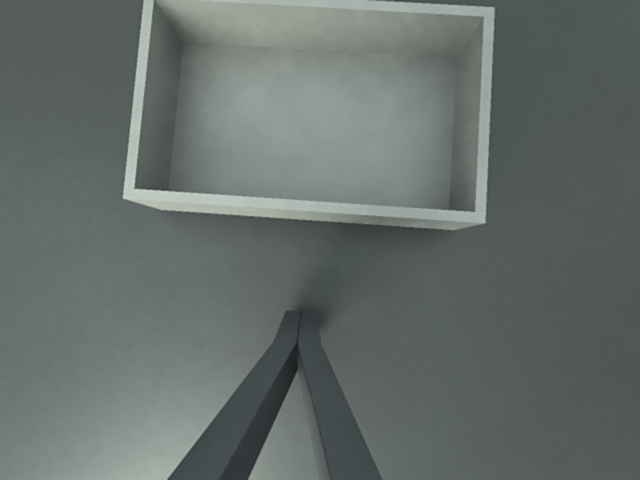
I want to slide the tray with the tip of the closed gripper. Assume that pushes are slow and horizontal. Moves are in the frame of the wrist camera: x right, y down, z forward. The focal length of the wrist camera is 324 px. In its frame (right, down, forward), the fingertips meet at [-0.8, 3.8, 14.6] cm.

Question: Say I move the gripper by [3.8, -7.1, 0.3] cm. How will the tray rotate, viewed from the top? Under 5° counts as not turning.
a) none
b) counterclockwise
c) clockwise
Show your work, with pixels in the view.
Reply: The push goes from [301, 324] to [383, 169].
In the view, it goes mostly up.
The center of mass is at [312, 123].
The push's line passes right of the center of mass.
Pushing up, right of the center of mass, turns it counterclockwise.
Answer: b

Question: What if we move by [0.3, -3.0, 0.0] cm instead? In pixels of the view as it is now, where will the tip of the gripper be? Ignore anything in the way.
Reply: [308, 258]
